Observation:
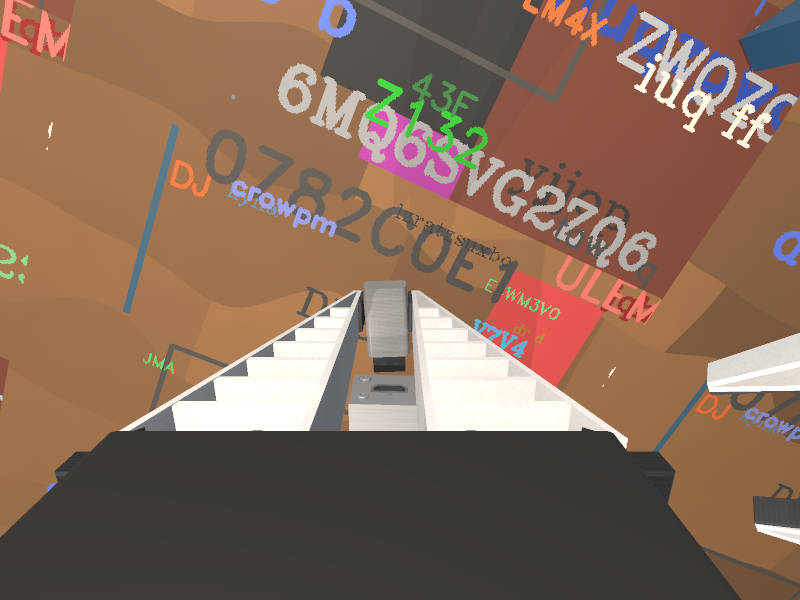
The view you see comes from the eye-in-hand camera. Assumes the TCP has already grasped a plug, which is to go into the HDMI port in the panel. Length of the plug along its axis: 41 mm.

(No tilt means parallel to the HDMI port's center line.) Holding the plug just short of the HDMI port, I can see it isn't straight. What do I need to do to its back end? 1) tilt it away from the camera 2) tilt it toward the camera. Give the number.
1
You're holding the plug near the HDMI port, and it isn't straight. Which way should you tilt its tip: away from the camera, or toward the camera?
toward
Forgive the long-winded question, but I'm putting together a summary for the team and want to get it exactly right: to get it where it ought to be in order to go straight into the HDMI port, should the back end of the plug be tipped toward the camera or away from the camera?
Away
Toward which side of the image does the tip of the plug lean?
Right
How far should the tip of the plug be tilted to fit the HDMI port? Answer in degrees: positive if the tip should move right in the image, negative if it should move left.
-4°
